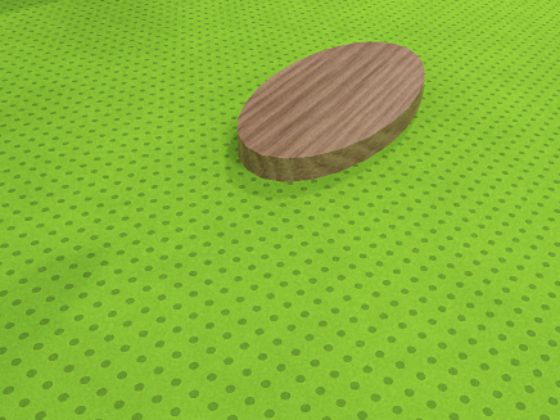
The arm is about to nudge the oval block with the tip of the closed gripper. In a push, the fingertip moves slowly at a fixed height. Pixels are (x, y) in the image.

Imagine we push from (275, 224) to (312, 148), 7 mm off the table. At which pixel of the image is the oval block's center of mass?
(339, 99)

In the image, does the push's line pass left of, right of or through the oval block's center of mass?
Through it

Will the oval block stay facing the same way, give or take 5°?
Yes.
